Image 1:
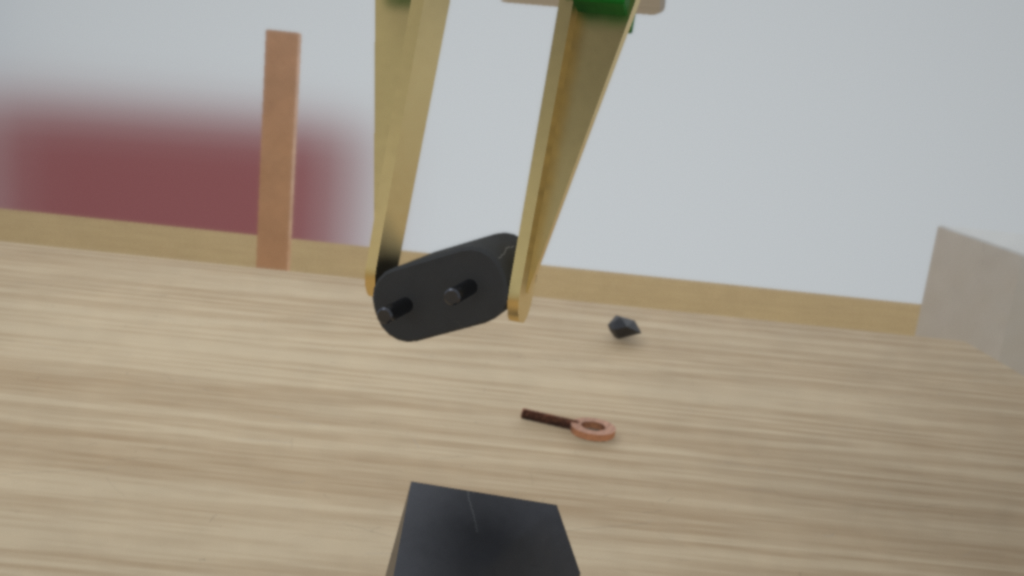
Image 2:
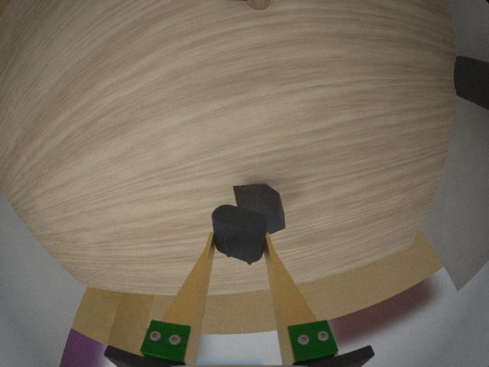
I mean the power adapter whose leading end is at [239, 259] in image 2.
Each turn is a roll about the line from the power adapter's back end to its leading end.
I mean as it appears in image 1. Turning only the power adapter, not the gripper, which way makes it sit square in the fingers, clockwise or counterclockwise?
clockwise

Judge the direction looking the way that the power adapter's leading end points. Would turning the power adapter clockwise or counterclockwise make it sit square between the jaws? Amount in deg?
counterclockwise, 24 degrees

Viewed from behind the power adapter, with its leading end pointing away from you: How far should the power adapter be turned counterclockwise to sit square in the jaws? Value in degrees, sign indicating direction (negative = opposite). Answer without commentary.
24

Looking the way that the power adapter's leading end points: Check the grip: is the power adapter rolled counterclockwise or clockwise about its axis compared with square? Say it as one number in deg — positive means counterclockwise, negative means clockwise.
-24
